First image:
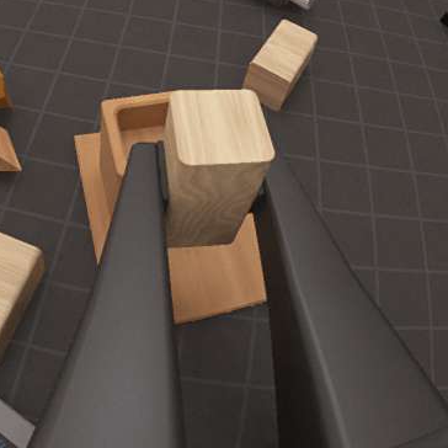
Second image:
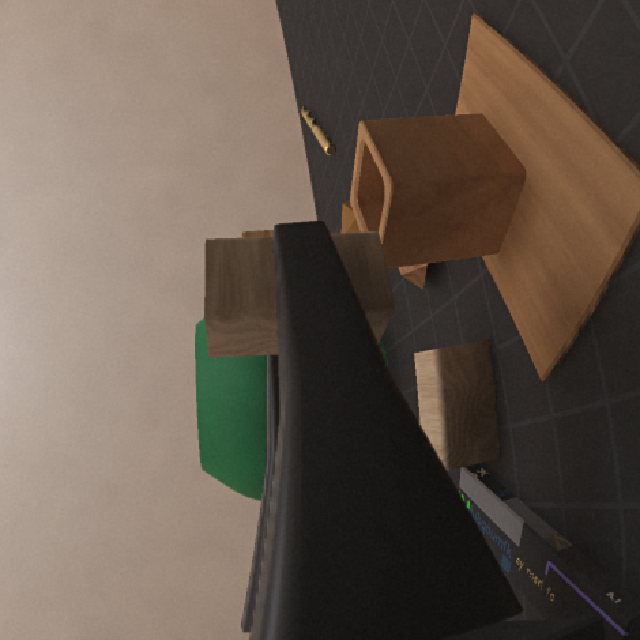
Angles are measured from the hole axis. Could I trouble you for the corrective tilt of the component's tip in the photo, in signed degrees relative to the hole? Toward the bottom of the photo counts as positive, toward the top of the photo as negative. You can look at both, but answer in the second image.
-2°

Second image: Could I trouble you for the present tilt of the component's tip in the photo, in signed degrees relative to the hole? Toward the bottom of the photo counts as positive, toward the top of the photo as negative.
+2°

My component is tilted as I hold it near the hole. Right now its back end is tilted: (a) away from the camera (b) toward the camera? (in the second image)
a

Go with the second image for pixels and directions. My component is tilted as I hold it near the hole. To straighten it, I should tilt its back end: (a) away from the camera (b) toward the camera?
b

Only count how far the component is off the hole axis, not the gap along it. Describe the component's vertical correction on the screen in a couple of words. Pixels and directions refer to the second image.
Move it up

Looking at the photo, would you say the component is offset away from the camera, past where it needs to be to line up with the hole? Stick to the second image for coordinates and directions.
No

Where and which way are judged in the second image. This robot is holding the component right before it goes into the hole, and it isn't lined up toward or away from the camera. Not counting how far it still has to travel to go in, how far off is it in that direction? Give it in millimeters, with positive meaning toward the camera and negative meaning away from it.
+24 mm
